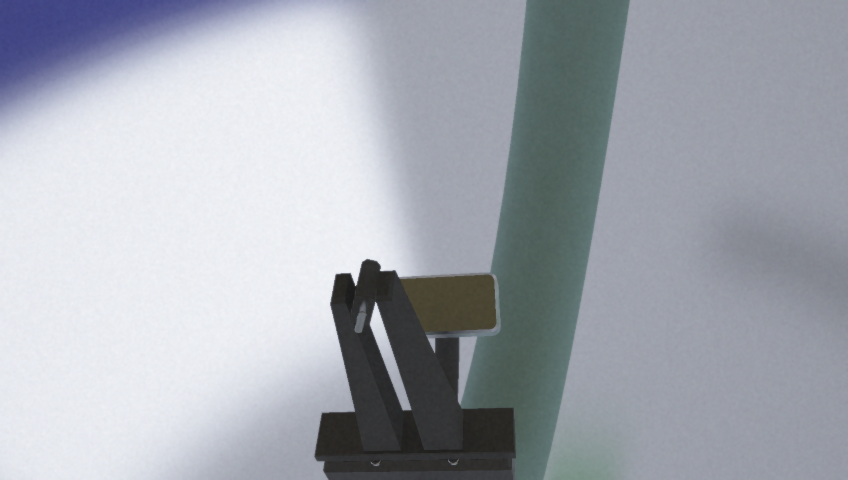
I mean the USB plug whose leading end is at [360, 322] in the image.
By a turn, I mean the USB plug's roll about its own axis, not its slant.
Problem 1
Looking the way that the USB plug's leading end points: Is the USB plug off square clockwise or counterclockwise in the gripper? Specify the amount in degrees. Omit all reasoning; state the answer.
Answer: Counterclockwise, 21°
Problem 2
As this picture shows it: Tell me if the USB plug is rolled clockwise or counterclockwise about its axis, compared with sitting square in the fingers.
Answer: Clockwise
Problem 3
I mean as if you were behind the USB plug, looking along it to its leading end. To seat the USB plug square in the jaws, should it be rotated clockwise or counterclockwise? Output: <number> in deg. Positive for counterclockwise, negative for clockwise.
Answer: -21
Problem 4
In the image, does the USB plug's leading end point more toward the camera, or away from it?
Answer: Toward
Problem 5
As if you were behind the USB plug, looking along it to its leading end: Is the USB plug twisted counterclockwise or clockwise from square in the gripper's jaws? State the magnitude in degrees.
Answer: Counterclockwise, 21°
